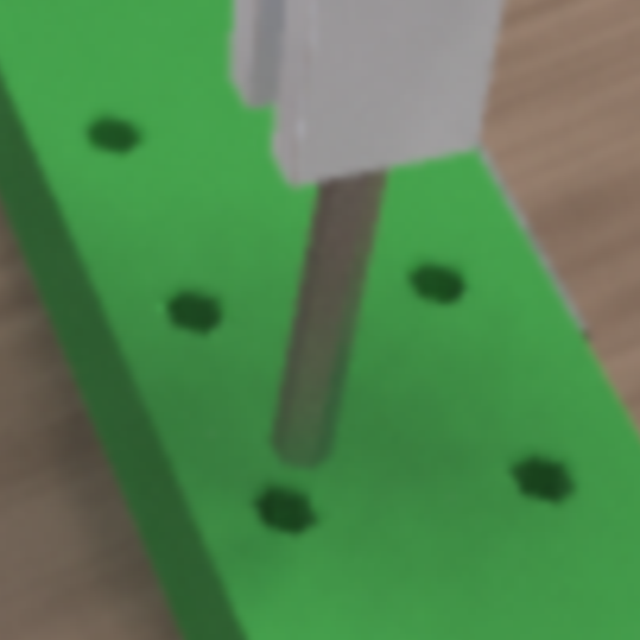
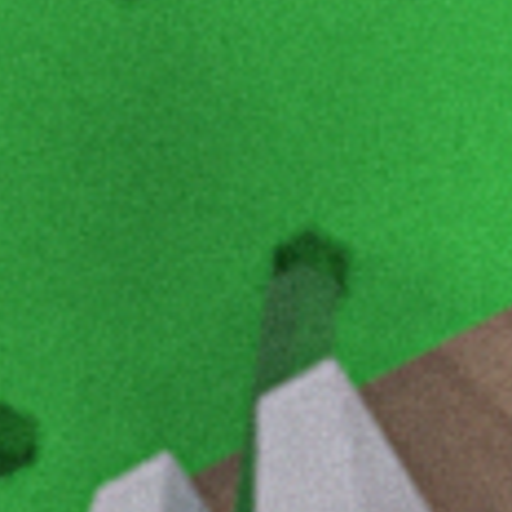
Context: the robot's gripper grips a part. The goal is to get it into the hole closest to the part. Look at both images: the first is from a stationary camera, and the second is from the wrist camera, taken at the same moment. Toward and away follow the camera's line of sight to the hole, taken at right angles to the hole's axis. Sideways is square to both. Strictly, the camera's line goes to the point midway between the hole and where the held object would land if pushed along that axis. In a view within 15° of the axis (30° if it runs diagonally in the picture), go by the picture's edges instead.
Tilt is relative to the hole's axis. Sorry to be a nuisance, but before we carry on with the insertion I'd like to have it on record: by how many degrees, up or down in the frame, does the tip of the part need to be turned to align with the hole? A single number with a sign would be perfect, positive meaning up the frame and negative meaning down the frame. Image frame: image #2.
-1.8°
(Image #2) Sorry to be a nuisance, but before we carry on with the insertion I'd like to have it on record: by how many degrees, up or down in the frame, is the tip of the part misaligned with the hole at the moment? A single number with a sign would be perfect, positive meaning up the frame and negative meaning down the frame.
+1.8°
